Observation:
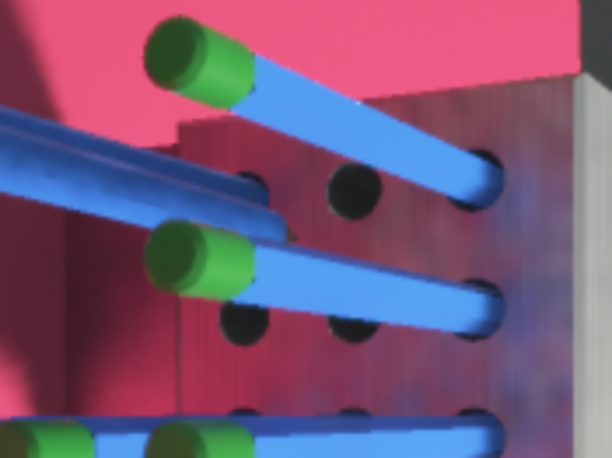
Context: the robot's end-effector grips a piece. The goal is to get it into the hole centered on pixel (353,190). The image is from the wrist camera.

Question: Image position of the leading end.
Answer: (294, 239)
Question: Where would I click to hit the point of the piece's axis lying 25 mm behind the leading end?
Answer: (229, 221)
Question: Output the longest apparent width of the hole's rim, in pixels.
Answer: 58
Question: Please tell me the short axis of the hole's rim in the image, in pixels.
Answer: 52
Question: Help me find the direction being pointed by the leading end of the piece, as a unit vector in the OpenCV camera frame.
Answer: [0.52, 0.02, 0.85]
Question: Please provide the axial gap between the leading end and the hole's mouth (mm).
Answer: 10
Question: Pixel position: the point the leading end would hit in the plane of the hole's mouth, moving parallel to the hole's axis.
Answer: (317, 244)
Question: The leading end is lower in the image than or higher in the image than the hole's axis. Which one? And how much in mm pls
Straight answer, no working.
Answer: 11 mm lower
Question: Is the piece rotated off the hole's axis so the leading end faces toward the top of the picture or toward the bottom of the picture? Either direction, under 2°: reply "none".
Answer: none
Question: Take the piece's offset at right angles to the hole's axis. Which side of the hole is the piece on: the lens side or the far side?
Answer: the far side
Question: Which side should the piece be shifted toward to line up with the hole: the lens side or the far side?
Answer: the lens side
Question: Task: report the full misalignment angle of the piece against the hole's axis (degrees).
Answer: 1
